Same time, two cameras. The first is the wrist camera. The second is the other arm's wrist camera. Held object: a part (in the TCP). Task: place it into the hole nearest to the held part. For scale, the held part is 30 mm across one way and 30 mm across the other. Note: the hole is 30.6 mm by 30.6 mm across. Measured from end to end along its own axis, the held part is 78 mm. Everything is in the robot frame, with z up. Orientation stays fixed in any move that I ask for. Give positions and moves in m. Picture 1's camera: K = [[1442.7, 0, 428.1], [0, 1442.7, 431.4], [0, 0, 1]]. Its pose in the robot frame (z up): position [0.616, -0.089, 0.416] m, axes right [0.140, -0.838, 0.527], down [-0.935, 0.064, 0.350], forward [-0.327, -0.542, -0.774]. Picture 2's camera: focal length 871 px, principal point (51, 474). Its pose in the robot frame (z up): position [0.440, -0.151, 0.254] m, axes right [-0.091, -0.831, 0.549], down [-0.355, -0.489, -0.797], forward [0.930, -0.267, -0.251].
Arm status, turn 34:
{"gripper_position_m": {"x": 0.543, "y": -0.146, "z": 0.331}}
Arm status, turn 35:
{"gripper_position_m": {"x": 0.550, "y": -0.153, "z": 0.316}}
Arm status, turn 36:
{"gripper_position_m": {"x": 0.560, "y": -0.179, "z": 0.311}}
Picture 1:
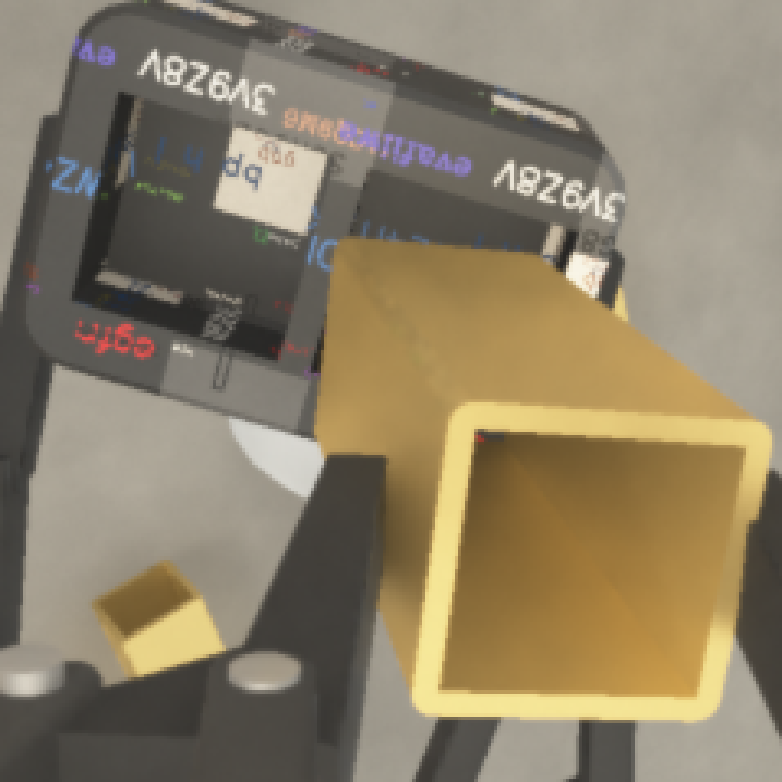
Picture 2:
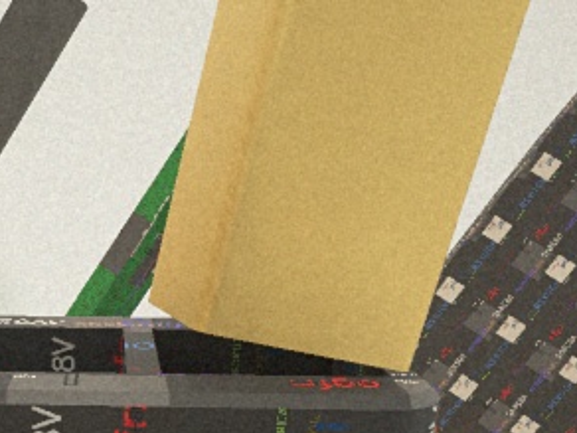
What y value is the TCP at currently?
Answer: -0.179 m
